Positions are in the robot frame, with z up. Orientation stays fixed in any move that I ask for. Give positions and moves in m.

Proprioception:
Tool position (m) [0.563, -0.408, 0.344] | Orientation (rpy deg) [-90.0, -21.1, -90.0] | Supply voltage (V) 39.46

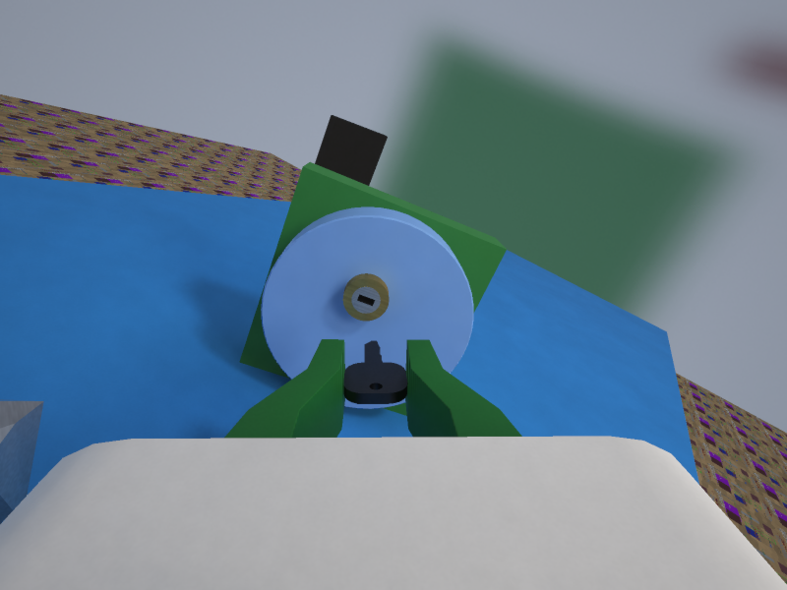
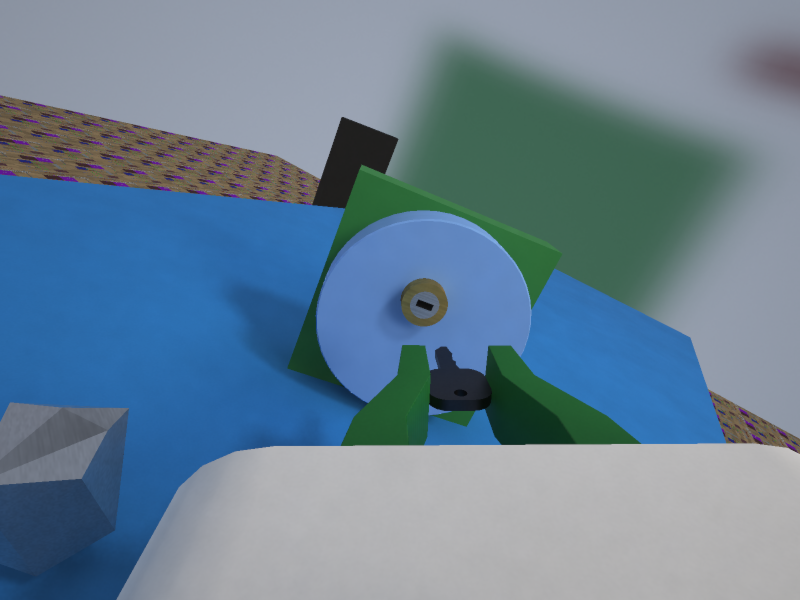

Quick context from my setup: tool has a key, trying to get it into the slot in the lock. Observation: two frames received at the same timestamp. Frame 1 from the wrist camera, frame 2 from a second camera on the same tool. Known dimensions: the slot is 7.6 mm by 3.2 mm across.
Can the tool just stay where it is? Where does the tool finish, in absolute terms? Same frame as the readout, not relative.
[0.563, -0.408, 0.344]
